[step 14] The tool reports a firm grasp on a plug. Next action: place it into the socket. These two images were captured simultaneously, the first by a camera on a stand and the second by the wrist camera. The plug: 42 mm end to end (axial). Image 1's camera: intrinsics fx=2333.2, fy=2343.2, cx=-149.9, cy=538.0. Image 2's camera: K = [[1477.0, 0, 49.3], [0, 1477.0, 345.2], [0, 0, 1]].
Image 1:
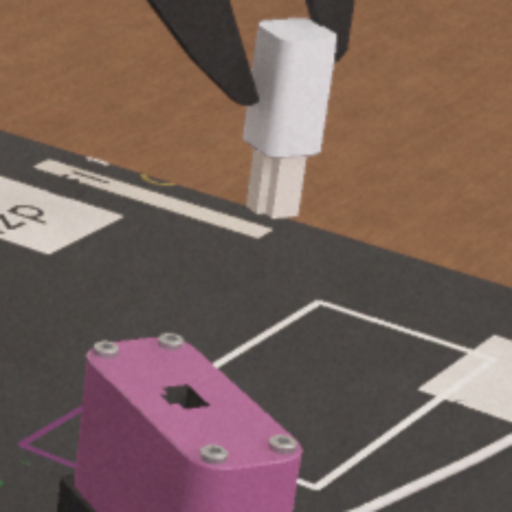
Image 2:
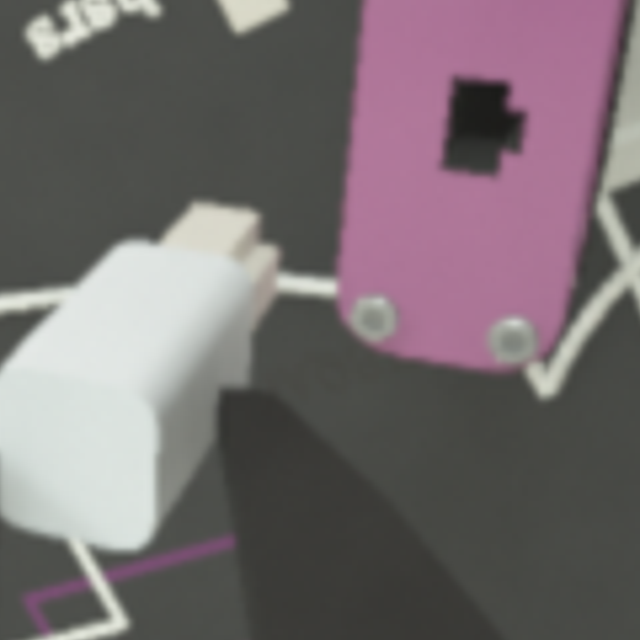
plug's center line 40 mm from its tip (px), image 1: (296, 38)
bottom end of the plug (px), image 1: (272, 208)
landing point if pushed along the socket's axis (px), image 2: (325, 132)
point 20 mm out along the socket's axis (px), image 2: (449, 180)
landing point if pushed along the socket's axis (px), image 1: (247, 382)
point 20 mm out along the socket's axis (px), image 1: (196, 318)
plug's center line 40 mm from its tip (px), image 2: (79, 448)
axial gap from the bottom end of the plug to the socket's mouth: 44.1 mm
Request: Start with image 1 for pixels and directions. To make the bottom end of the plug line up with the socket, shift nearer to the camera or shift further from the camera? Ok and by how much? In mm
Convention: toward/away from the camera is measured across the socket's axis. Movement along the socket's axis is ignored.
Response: nearer, 11.9 mm
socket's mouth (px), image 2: (475, 127)
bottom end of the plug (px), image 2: (225, 261)
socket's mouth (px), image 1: (186, 396)
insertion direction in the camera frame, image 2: [0.38, -0.41, 0.83]
